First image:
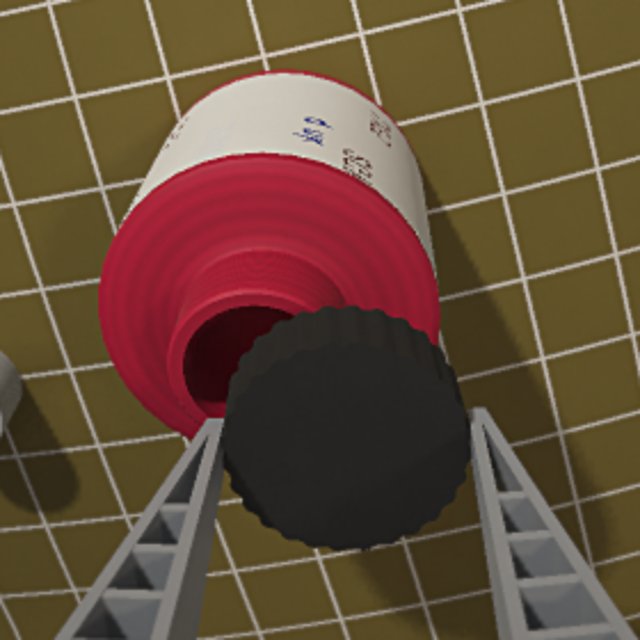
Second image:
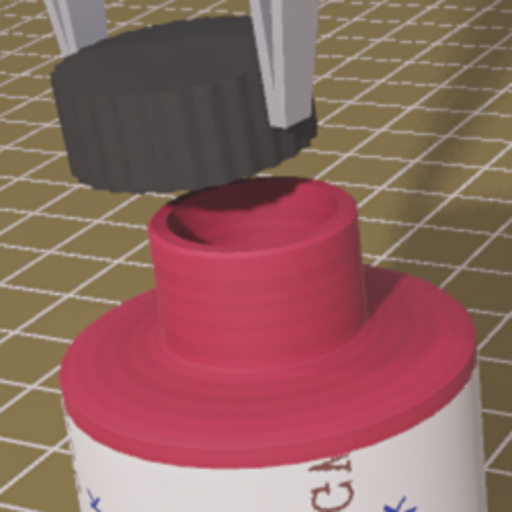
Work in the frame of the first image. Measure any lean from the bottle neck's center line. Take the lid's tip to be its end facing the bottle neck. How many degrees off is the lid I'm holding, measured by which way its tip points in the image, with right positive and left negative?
-2°
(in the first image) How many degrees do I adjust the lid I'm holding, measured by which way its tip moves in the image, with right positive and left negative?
2°
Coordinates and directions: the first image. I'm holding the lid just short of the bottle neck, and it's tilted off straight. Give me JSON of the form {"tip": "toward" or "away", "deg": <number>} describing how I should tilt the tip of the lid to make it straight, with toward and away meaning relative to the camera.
{"tip": "toward", "deg": 2}
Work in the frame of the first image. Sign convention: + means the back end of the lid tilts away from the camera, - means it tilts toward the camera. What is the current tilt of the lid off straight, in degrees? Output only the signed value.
-2
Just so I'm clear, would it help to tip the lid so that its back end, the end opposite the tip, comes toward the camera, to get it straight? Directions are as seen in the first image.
No
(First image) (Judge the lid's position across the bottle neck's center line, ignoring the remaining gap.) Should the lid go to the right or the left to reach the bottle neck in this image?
The left
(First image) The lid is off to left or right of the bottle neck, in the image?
Right
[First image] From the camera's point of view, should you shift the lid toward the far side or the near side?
The near side
